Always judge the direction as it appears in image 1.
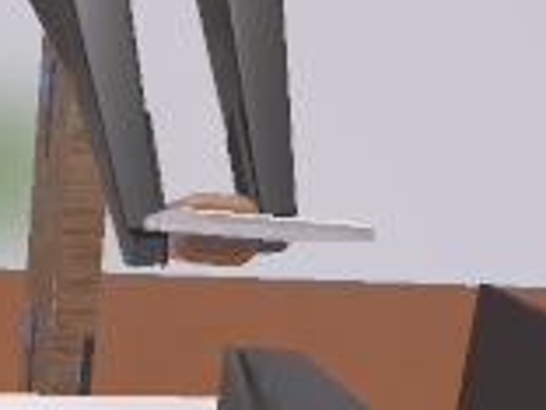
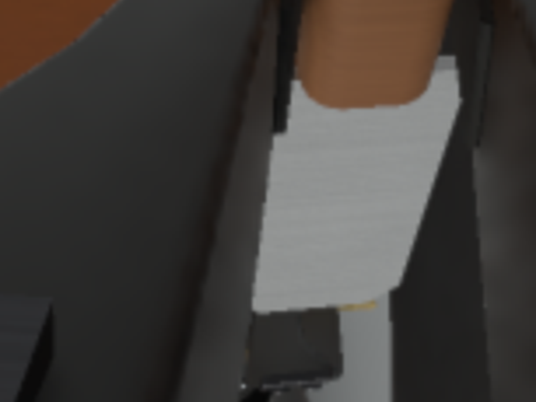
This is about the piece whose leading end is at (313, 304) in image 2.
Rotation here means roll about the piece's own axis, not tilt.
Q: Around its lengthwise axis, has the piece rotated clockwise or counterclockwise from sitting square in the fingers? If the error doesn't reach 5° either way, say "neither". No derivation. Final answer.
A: Clockwise
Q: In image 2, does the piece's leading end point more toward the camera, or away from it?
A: Away
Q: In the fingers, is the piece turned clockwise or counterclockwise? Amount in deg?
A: Clockwise, 11°
